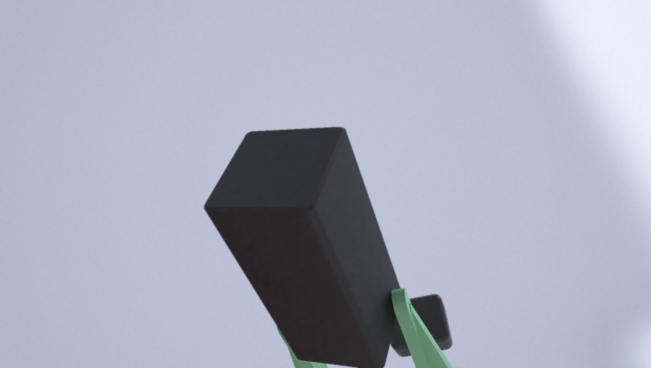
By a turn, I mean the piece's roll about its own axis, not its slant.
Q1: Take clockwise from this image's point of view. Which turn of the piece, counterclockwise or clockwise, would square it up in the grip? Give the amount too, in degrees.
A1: 17° counterclockwise
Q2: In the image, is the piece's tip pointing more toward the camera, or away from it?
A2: Toward
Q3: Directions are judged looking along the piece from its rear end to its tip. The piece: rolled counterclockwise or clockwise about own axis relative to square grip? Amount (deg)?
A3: 17° counterclockwise
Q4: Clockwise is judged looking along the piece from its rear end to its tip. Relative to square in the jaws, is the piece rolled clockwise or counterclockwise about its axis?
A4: Counterclockwise
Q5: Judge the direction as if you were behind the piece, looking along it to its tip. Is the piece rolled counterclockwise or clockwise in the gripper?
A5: Counterclockwise
